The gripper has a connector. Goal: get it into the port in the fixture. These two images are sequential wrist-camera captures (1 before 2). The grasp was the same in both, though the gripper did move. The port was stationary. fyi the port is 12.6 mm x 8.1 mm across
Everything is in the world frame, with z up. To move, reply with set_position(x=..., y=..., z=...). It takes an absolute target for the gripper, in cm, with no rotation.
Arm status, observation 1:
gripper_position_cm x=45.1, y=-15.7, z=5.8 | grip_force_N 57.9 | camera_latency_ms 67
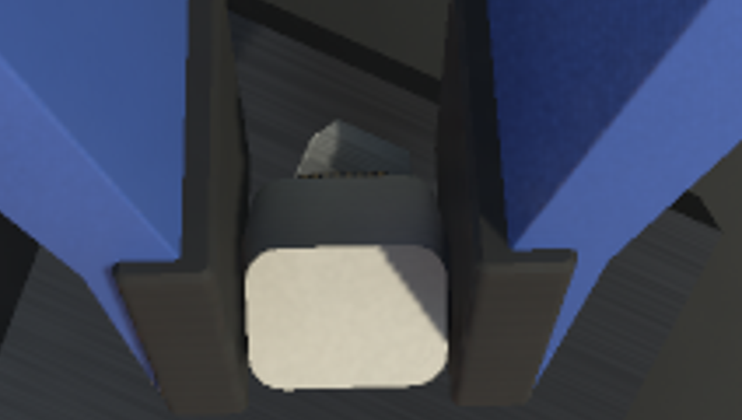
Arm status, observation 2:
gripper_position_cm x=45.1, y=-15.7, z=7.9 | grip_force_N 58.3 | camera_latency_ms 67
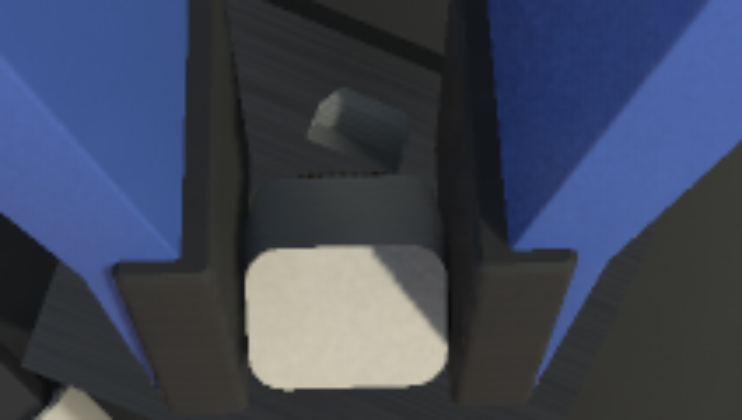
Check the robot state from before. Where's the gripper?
x=45.1, y=-15.7, z=7.9
